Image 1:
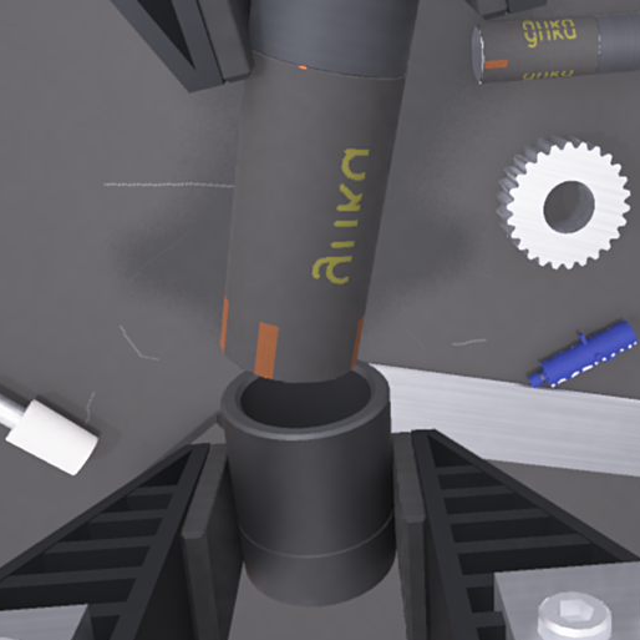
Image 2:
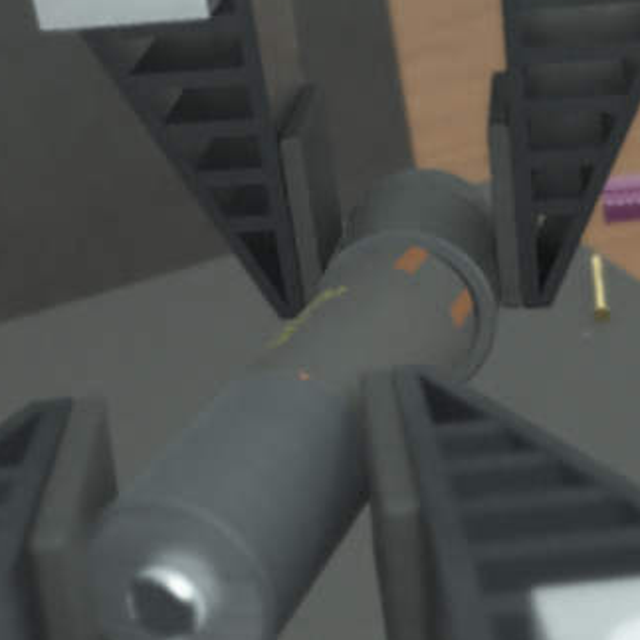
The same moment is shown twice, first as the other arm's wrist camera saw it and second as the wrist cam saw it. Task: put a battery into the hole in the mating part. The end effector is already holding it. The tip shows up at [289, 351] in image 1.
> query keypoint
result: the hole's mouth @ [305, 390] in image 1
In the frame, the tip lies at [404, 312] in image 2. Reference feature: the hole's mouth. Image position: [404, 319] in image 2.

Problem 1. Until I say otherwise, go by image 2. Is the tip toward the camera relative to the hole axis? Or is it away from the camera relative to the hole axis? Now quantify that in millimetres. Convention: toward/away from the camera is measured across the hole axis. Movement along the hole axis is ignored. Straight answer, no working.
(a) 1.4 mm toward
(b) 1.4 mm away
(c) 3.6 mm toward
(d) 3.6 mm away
c
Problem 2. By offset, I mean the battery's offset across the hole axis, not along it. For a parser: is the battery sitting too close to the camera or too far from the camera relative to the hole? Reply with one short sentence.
It is too close to the camera.
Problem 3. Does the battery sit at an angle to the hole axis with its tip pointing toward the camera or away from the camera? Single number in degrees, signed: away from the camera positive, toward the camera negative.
-3.9
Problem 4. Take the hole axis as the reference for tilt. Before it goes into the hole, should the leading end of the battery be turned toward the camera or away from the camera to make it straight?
away
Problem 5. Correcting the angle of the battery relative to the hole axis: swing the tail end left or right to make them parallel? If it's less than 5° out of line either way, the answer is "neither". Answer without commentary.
right
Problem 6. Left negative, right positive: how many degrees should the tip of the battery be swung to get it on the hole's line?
-11.1°
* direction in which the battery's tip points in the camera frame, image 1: [-0.19, 0.87, 0.46]
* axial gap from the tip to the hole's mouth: 6.8 mm
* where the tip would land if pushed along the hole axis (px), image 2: [411, 287]
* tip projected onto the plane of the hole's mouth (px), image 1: [295, 406]
